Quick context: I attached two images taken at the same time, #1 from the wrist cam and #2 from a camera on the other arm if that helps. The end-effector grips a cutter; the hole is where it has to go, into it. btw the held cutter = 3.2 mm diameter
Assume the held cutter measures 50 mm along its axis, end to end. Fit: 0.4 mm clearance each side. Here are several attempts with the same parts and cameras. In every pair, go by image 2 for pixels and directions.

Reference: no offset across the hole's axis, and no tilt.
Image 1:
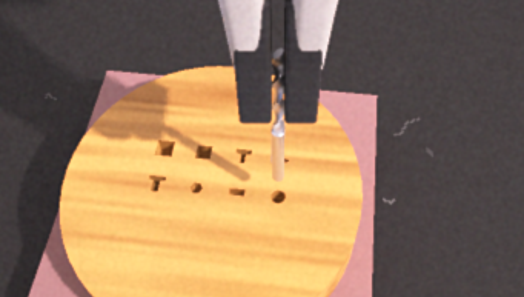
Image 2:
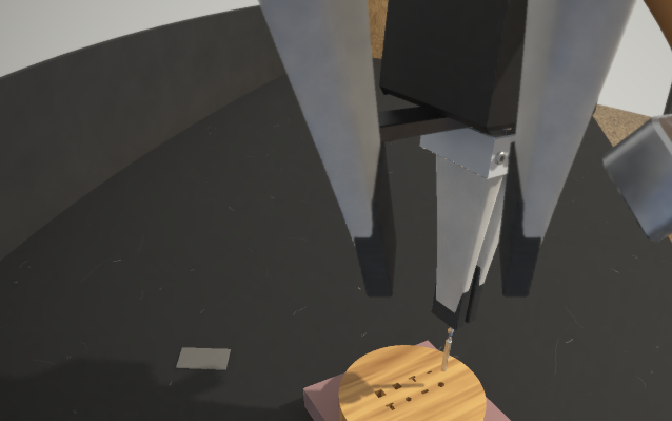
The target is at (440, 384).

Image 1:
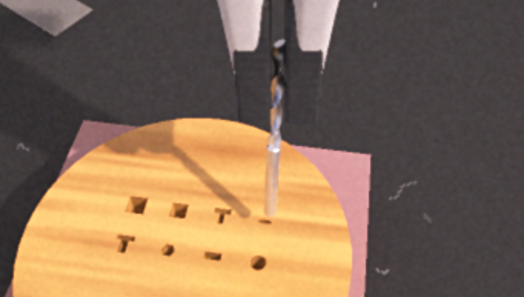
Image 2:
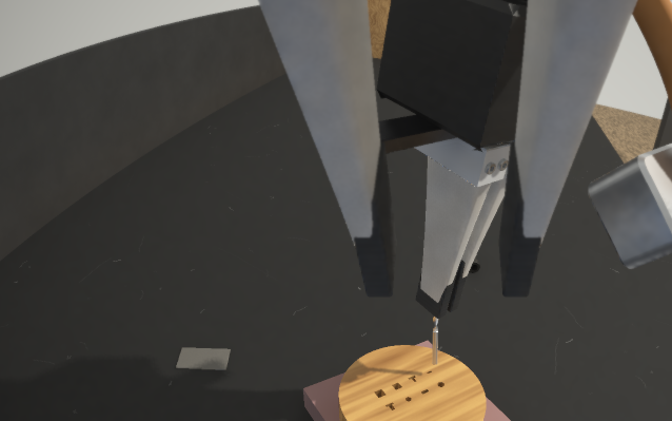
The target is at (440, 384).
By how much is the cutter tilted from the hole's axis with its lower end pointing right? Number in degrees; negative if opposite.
7
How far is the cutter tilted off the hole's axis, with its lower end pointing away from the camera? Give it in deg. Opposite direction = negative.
-8
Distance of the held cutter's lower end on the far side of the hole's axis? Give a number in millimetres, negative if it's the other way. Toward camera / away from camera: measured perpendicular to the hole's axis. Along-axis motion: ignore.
7.9
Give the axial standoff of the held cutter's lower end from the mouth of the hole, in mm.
8.0 mm
